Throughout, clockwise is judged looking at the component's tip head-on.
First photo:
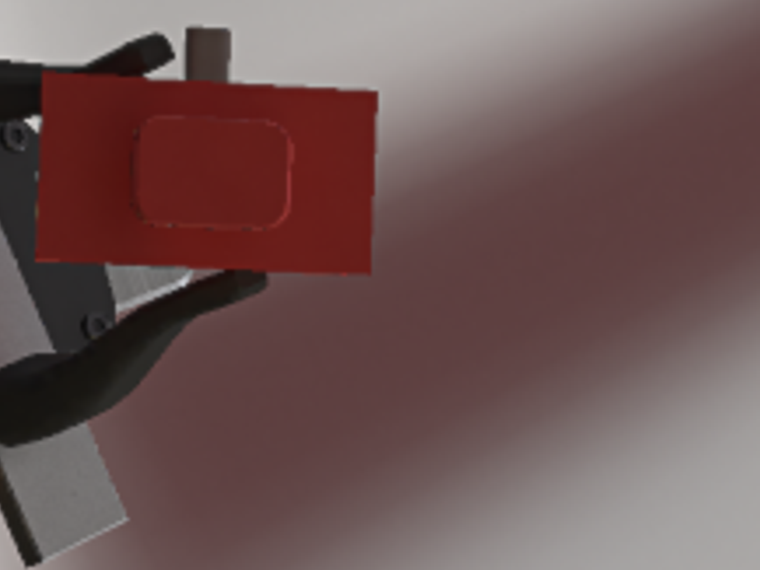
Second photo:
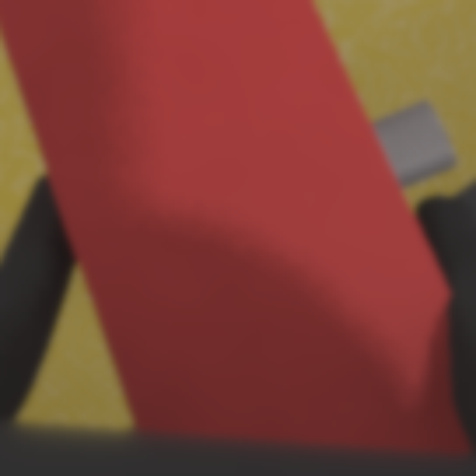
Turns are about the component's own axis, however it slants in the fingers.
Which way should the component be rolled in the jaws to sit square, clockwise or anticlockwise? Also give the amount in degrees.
Anticlockwise, 25°
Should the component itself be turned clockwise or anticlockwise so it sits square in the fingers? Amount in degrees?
Anticlockwise, 25°
